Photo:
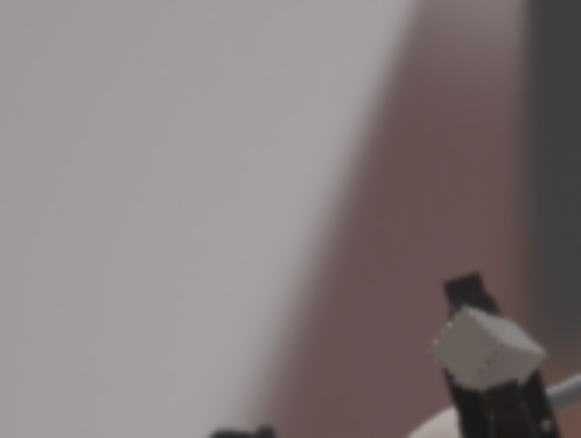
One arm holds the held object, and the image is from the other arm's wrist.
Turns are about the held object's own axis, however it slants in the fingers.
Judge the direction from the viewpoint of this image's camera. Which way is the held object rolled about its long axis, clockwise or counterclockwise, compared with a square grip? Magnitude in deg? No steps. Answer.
28 degrees counterclockwise
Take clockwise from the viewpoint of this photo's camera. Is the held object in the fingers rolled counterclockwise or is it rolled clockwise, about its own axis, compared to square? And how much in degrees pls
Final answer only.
28 degrees counterclockwise
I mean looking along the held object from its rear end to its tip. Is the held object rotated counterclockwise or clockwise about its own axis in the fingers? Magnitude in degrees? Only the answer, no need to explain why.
28 degrees clockwise
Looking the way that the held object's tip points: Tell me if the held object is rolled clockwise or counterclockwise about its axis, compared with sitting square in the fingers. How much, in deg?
28 degrees clockwise
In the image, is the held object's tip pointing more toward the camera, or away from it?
toward
